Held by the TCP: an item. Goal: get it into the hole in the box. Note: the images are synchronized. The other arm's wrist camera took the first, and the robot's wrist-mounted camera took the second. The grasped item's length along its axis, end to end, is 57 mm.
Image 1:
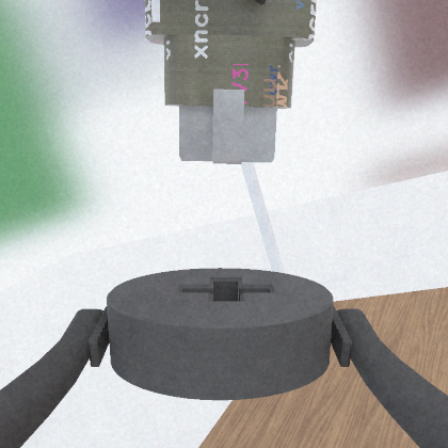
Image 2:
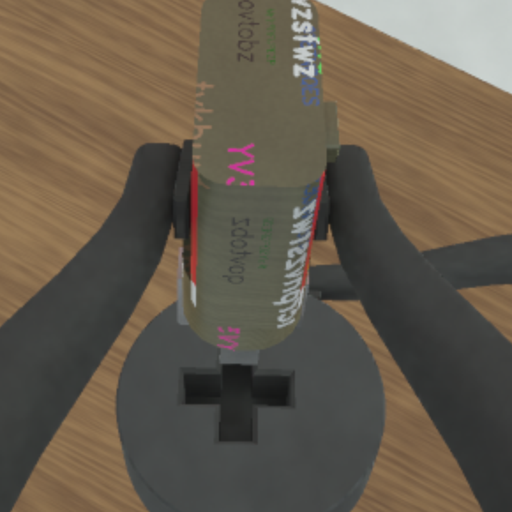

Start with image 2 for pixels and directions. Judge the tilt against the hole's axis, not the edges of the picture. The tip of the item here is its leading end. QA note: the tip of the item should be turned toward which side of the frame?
Right
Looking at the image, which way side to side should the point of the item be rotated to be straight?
Right
